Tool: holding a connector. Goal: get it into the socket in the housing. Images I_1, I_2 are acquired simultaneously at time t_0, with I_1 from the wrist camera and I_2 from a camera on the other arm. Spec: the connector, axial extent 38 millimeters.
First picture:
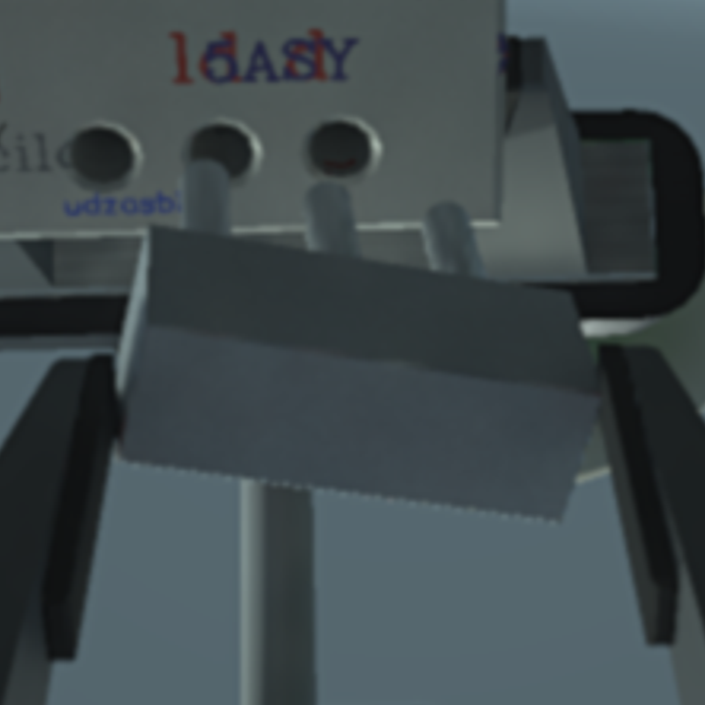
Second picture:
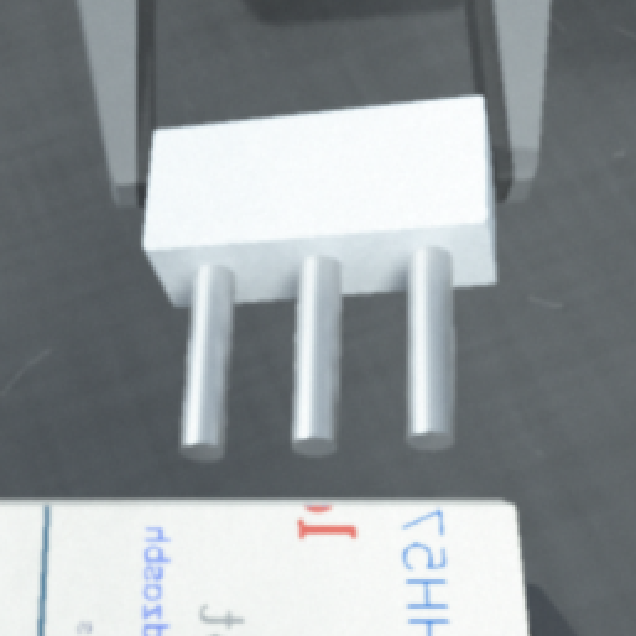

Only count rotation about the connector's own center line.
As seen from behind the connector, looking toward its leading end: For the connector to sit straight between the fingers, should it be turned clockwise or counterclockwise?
counterclockwise
